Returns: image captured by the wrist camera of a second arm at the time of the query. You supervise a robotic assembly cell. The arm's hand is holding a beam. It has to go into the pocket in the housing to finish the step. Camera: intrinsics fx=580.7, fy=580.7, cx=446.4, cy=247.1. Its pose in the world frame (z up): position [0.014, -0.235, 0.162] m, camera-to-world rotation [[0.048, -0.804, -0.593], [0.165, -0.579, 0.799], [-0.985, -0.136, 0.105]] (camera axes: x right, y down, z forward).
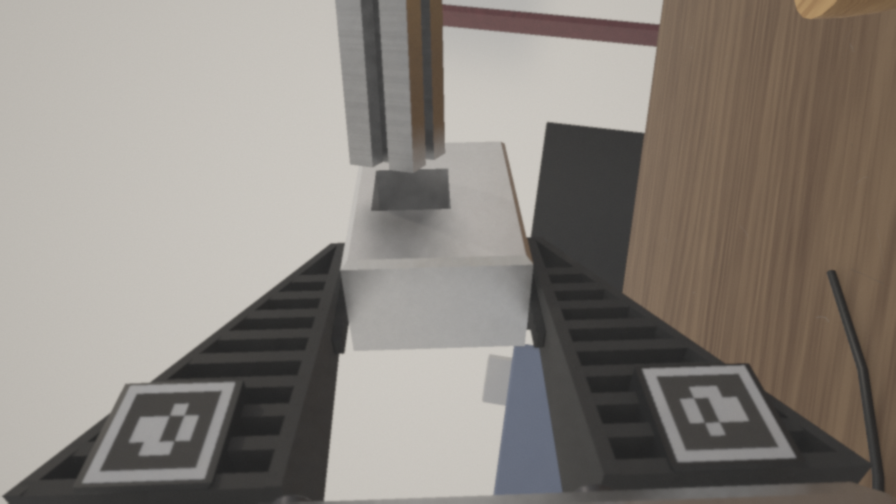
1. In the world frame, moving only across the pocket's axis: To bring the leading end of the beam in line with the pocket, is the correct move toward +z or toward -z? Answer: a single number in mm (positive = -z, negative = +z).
2.7

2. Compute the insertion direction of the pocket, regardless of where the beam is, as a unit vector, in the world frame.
[-1.00, 0.04, -0.05]

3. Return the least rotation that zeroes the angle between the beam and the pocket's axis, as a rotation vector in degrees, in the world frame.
[1, 2, -13]

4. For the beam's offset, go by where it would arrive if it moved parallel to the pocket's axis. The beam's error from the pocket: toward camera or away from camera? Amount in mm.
Away from camera, 1.6 mm.

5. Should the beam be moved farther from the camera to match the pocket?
No

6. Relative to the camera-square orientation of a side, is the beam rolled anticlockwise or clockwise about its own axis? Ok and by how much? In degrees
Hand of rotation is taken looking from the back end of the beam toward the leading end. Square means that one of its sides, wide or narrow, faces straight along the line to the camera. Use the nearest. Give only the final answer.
30 degrees clockwise

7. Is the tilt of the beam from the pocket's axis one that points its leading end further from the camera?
no

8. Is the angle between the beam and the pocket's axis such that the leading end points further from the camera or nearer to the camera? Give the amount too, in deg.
13 degrees nearer

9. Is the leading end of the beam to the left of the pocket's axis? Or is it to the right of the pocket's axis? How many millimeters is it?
2.3 mm left

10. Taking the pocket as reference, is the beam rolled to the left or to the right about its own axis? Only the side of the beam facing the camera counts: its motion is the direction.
left

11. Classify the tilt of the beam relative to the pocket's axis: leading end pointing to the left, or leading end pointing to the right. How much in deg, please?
1 degree left

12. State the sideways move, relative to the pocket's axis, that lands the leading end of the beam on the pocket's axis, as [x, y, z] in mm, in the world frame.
[0.1, -1.0, -2.7]
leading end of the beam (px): x=398, y=158
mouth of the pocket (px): x=411, y=188
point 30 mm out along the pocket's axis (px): x=403, y=52
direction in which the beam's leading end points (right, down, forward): [0.02, 0.90, 0.43]
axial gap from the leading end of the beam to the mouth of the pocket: 6.7 mm
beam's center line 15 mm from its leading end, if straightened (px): x=394, y=92
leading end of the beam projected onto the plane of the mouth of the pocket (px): x=400, y=185
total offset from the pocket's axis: 2.8 mm
